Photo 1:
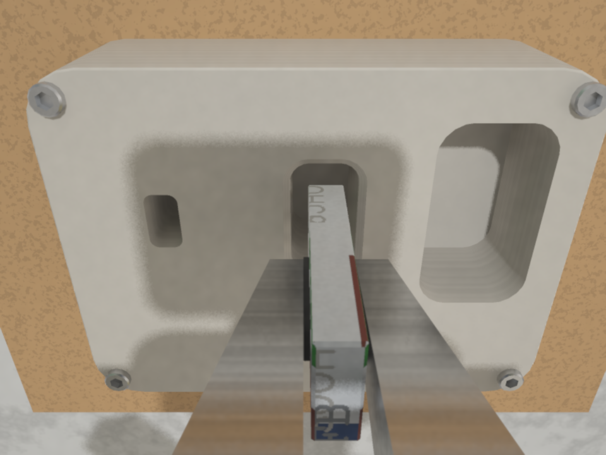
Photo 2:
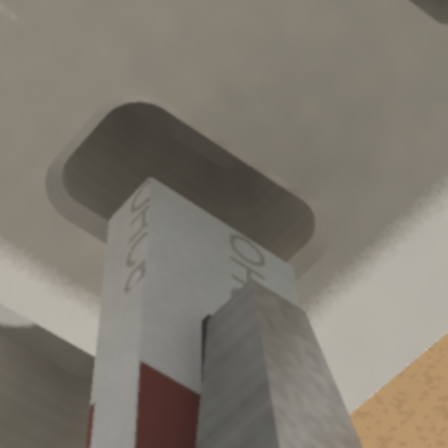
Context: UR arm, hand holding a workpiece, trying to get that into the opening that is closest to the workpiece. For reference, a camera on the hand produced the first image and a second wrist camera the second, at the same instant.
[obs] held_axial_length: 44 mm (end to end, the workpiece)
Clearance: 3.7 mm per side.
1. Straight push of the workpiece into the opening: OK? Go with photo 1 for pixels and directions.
Yes. It's lined up and straight, so push it straight in.
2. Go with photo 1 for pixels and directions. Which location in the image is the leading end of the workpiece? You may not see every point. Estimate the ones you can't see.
[324, 224]
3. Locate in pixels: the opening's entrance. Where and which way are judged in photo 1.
[323, 221]
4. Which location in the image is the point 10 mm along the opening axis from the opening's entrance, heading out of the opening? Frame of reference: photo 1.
[325, 247]
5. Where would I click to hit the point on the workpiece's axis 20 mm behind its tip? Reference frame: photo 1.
[329, 282]
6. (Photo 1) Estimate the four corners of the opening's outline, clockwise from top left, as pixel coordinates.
[289, 166], [360, 166], [354, 271], [291, 271]
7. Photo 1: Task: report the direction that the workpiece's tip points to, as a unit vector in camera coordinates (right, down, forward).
[0.00, -0.50, 0.87]
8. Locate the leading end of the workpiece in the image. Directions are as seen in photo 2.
[202, 242]
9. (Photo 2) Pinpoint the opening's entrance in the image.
[190, 210]
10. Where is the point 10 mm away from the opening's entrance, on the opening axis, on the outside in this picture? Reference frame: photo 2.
[189, 274]
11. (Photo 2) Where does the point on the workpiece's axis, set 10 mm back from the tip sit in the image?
[202, 310]
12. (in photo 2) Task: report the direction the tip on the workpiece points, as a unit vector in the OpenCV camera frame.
[0.02, -0.55, 0.83]
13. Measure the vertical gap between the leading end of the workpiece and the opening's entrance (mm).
3.8 mm
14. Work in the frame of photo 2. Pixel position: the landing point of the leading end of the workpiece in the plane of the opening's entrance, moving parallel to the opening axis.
[202, 218]
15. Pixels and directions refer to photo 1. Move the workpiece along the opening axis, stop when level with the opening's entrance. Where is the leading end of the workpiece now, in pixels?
[324, 215]
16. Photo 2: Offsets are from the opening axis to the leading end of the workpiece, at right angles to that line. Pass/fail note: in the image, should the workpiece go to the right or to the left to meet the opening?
To the left
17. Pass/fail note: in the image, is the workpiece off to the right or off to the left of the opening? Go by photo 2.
Off to the right
